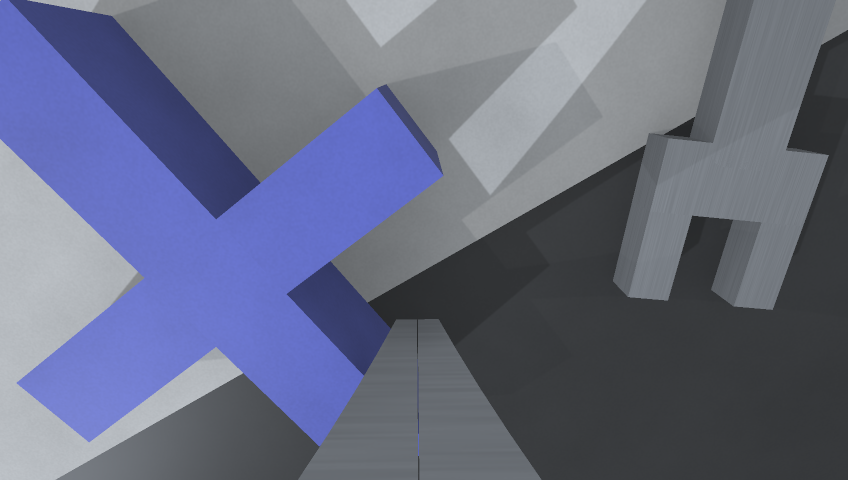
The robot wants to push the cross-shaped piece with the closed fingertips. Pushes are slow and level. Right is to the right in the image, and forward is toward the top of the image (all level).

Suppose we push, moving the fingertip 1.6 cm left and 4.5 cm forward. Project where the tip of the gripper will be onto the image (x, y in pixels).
(348, 161)

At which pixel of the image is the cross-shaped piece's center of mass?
(241, 258)

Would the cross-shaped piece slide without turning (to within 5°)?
No.

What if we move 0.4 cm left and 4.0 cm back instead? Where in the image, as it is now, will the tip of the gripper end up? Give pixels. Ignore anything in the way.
(402, 453)

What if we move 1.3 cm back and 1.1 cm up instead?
(417, 398)
